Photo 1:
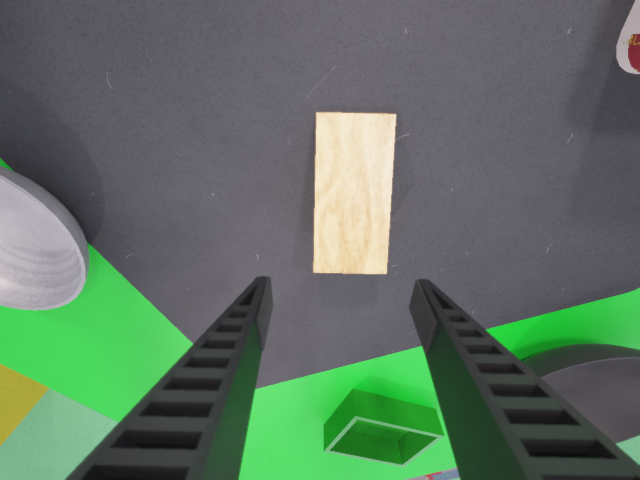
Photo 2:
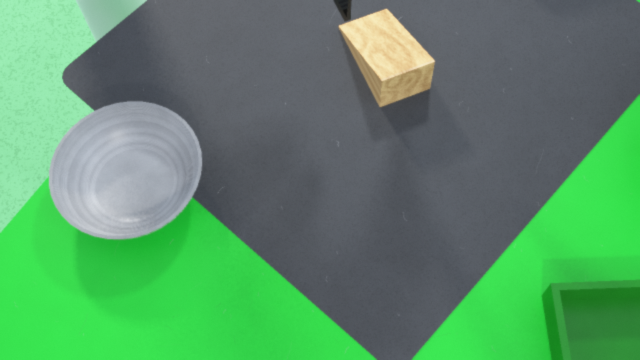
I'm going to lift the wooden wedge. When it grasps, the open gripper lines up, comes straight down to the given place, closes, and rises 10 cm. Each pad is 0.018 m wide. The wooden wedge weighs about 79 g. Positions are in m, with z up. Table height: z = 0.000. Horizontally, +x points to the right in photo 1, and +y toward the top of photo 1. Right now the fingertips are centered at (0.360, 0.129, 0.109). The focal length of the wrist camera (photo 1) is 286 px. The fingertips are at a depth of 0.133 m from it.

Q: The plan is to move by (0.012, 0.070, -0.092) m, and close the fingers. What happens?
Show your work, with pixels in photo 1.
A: Open fingertips: (305, 101) and (412, 103)
Their height above the table: 0.016 m
Way in: clear.
Between the pads: nothing. They close 0.013 m short of it.
Answer: The fingers miss it, and close on air.
